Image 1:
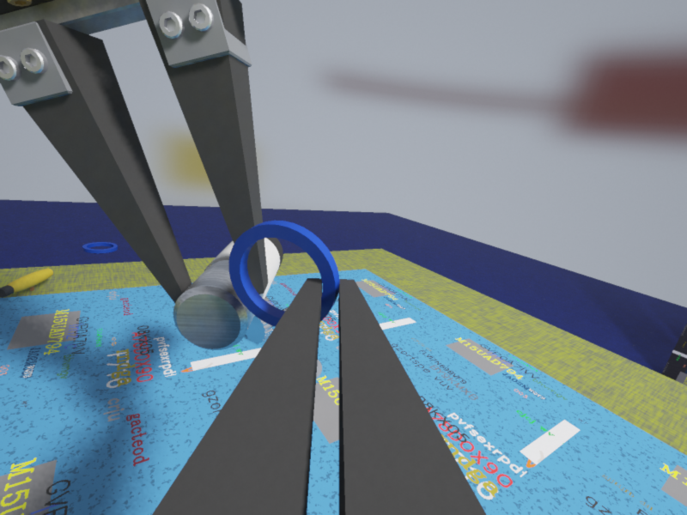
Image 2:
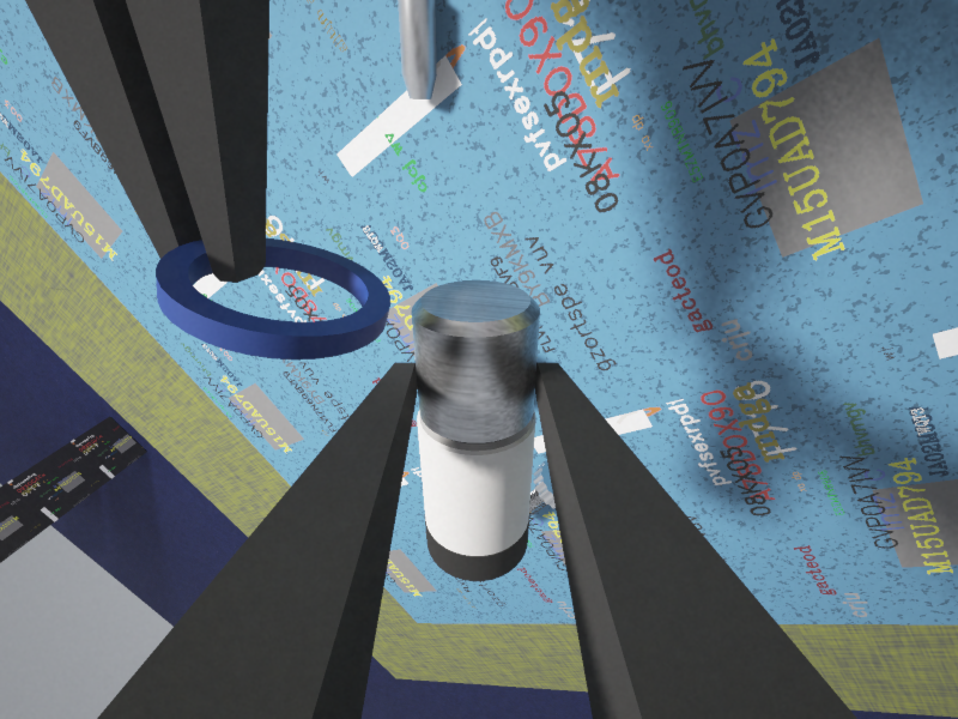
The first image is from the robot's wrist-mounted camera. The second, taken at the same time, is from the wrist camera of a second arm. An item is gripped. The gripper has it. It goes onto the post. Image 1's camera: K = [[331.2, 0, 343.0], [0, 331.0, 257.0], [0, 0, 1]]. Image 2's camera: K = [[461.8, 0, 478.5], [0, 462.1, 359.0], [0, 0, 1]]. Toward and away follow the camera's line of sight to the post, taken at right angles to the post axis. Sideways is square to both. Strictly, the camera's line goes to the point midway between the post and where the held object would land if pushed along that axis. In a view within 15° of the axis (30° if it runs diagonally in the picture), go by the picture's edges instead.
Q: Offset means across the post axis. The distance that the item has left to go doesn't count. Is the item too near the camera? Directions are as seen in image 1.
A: Yes

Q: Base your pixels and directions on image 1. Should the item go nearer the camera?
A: No

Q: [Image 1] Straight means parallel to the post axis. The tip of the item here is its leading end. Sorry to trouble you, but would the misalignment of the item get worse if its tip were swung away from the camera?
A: No

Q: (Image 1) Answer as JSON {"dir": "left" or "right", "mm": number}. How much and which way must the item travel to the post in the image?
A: {"dir": "left", "mm": 13.5}

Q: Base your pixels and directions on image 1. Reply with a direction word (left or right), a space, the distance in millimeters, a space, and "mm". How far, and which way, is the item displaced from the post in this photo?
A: right 13.5 mm

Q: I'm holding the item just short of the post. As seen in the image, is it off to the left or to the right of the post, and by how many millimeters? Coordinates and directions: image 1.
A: To the right, 13.5 mm

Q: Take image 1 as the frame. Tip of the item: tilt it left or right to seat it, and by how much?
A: Left by 13.0°
